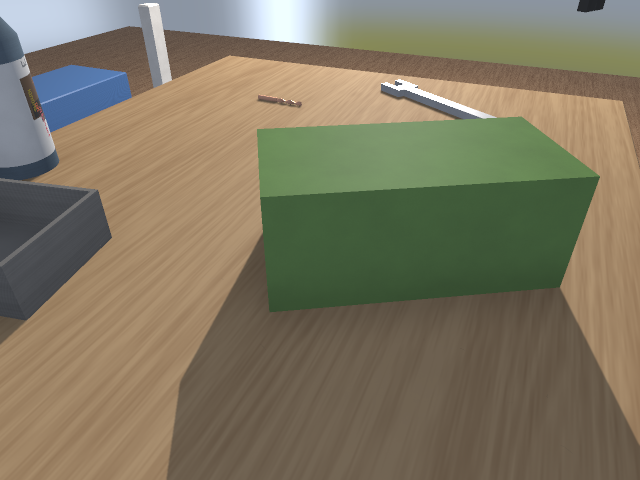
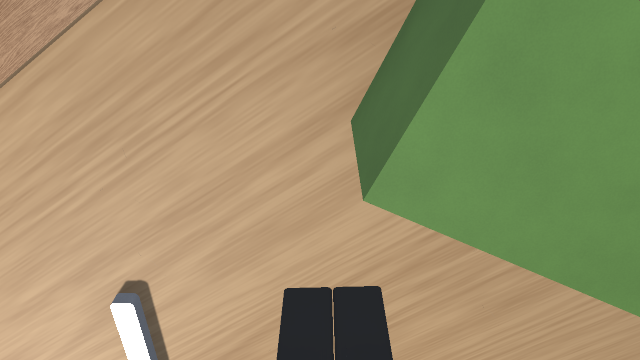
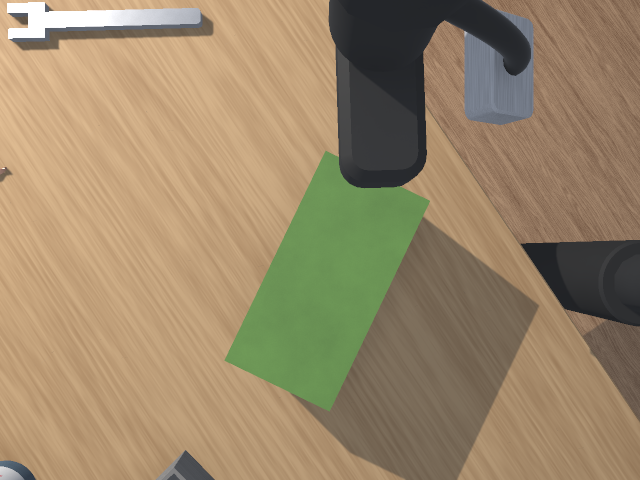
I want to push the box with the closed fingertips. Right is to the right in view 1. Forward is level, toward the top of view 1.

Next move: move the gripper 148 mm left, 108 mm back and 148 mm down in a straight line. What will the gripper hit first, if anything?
The box
